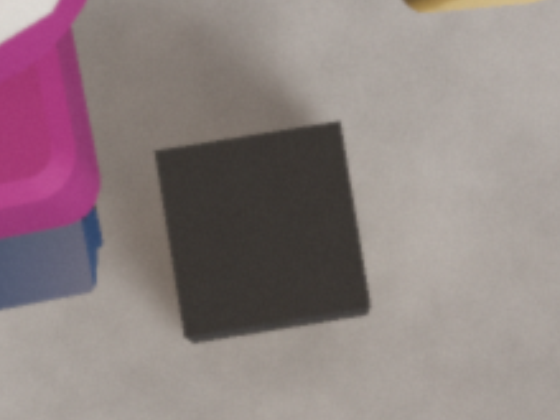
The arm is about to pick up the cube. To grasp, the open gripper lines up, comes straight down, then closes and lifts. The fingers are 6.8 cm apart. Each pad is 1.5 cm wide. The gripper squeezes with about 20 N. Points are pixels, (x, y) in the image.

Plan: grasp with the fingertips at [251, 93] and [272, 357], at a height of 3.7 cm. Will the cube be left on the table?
No.
